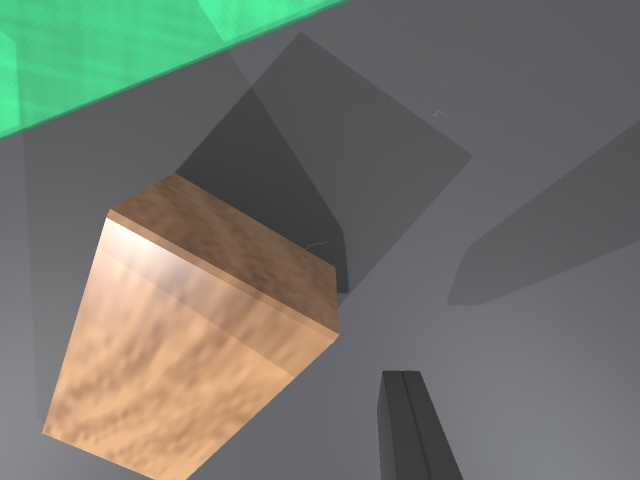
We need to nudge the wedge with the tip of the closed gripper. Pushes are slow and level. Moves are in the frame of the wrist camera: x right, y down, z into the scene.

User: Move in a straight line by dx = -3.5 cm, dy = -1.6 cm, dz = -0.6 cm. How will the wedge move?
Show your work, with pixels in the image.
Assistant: The push goes from [396, 386] to [260, 330].
In the image, it goes mostly left.
The center of mass is at [185, 344]. Projected to the push's height, it's at [172, 368].
The push's line passes above the center of mass.
Pushing left, above the center of mass, turns it counterclockwise.
Answer: It slides, and turns counterclockwise by about 15° (seen from above).
